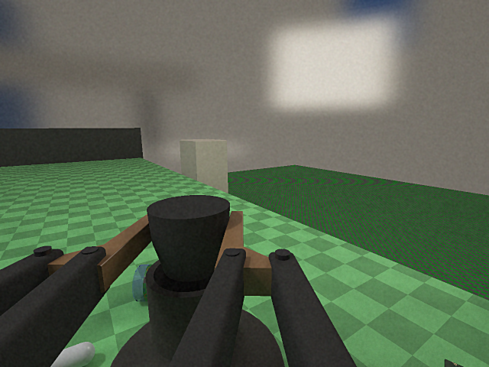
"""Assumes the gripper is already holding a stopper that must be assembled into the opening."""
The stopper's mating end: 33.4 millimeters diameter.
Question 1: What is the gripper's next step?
It's lined up and straight, so guide it straight in.
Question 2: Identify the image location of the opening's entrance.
(192, 268)
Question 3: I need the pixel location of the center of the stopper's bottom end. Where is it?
(192, 265)
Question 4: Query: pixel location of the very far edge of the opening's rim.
(191, 251)
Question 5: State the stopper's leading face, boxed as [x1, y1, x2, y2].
[164, 252, 220, 281]
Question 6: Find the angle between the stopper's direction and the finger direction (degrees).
90.0 degrees
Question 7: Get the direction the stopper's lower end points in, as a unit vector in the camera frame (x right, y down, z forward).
[0.01, 0.98, 0.21]
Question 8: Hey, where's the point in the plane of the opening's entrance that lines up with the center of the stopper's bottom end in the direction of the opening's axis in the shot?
(193, 268)
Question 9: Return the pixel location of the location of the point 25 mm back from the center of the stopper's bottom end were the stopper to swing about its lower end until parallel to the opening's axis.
(190, 213)
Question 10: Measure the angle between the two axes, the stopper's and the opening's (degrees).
0.0 degrees
